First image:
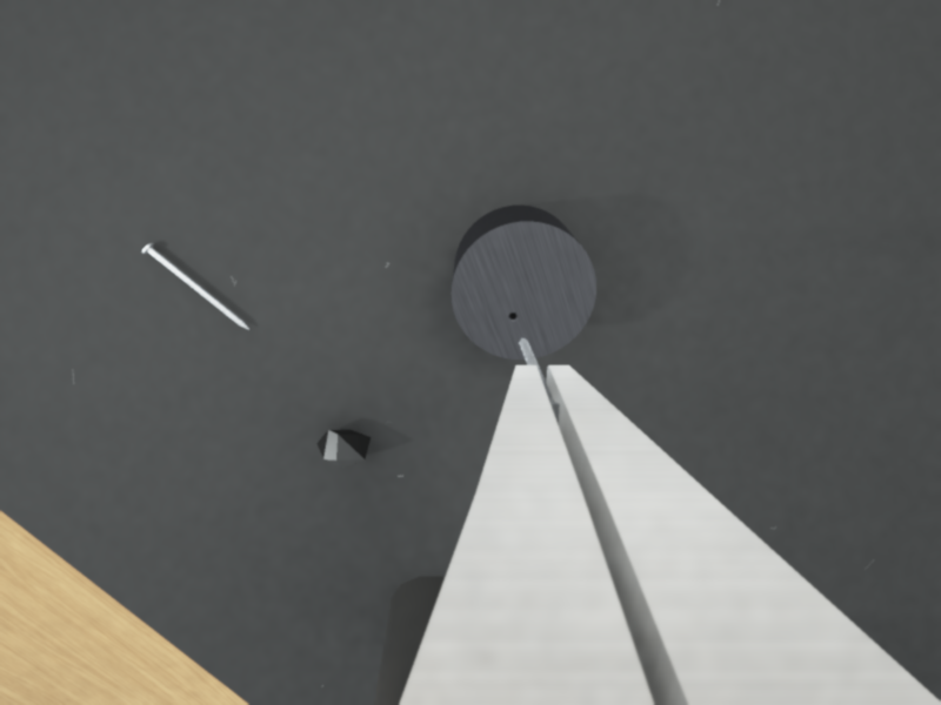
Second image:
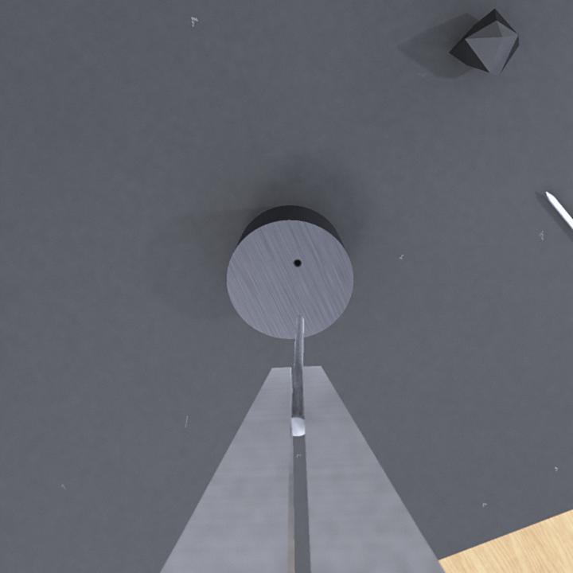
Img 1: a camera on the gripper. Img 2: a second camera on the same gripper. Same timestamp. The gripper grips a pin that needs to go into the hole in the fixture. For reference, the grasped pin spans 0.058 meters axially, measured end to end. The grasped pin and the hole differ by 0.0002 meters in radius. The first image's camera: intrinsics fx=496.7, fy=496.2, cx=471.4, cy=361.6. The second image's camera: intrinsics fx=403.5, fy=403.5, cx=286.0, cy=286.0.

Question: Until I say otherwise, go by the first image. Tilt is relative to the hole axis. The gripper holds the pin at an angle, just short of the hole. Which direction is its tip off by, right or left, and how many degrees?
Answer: Left, 4 degrees
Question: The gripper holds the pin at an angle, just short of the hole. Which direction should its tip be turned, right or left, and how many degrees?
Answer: Right, 4 degrees
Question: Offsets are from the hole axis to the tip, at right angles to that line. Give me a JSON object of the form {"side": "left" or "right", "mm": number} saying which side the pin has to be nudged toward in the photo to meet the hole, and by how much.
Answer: {"side": "left", "mm": 2}
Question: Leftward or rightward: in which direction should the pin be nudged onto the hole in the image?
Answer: Leftward
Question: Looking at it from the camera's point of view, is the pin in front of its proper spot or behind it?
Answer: front
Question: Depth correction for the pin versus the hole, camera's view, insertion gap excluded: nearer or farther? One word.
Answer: farther
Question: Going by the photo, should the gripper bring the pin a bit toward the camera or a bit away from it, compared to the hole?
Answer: A bit away from the camera, 7 mm.
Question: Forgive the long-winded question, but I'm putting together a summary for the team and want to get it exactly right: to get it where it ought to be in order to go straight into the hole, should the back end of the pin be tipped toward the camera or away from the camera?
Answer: Away
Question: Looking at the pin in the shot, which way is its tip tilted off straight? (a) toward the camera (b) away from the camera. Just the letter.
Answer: b
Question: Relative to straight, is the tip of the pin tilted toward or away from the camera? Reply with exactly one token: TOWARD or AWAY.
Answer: AWAY
